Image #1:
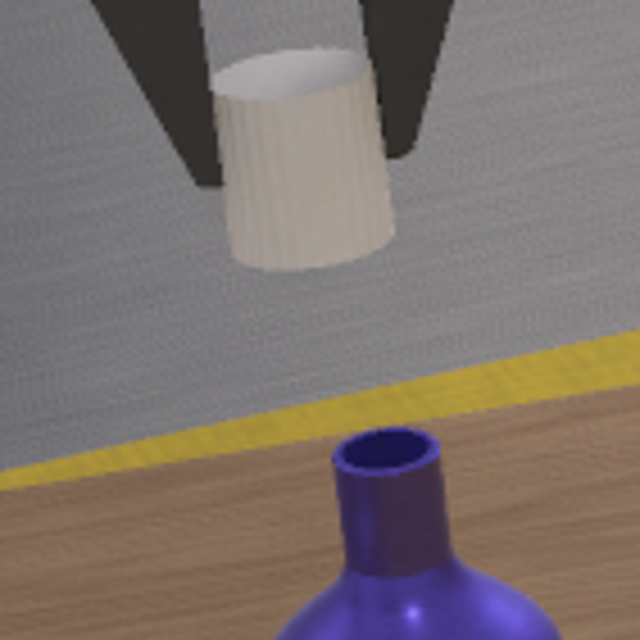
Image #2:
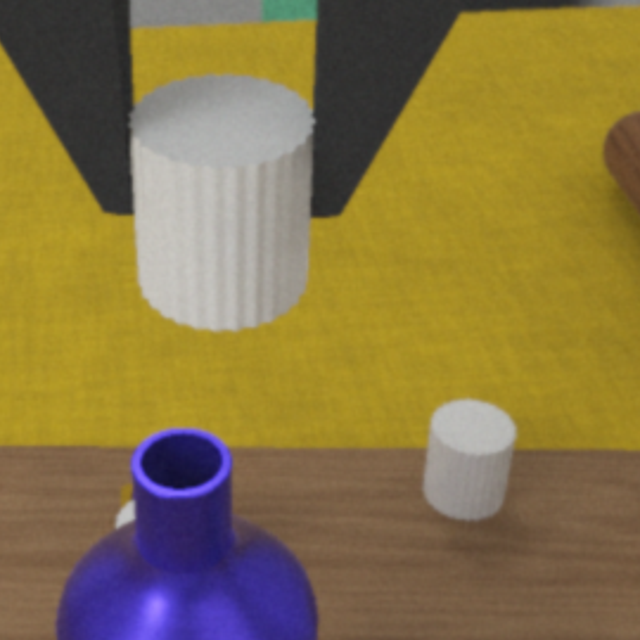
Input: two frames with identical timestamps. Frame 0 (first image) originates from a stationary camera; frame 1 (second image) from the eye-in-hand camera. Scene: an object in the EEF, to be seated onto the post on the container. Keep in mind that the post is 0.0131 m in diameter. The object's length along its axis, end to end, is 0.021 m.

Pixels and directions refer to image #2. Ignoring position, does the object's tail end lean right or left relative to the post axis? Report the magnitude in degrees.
0 deg

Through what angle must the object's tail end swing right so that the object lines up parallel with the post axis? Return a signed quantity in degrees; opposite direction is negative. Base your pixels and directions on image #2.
0
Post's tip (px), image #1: (385, 449)
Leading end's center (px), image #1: (312, 241)
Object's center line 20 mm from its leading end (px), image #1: (290, 81)
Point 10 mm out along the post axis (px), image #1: (376, 374)
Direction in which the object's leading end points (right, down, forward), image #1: [0.15, 0.94, 0.30]
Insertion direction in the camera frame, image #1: [0.14, 0.92, 0.37]
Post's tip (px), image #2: (181, 460)
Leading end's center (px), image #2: (223, 276)
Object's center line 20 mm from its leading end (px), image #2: (222, 125)
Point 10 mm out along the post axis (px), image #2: (179, 401)
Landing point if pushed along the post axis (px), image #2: (224, 458)
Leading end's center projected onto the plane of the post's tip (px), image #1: (340, 459)

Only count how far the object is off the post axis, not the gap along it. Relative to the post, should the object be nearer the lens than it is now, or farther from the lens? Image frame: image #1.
Farther
